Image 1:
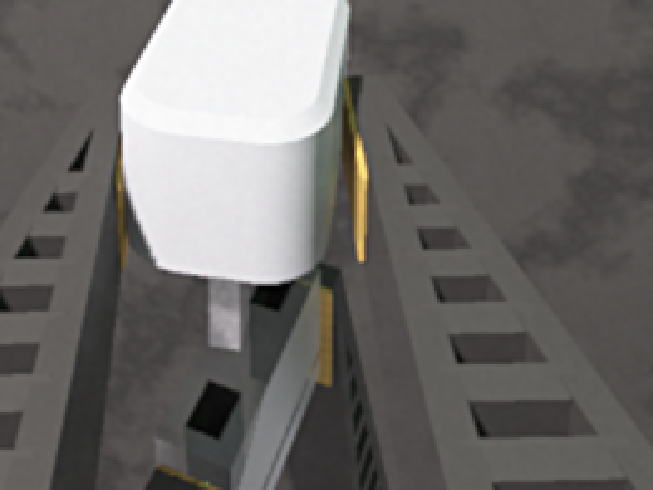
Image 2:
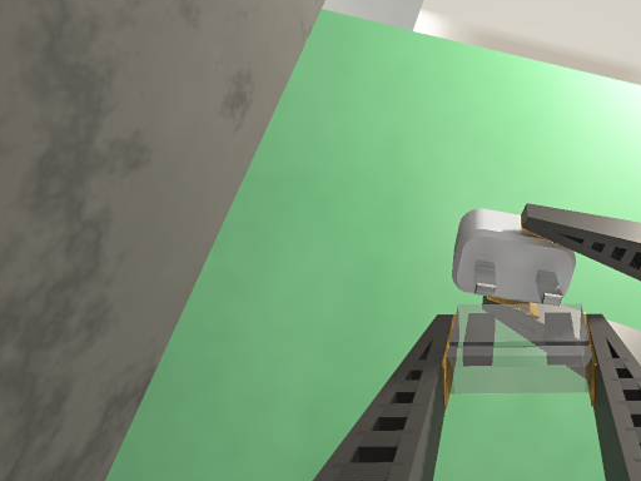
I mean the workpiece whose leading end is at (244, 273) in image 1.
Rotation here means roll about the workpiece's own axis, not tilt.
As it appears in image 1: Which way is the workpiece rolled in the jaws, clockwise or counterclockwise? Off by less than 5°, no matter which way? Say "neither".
Clockwise

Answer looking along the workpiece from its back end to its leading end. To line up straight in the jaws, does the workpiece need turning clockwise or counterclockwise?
Counterclockwise

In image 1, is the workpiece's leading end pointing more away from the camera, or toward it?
Away

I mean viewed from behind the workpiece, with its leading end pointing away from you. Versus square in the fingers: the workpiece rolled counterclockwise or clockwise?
Clockwise
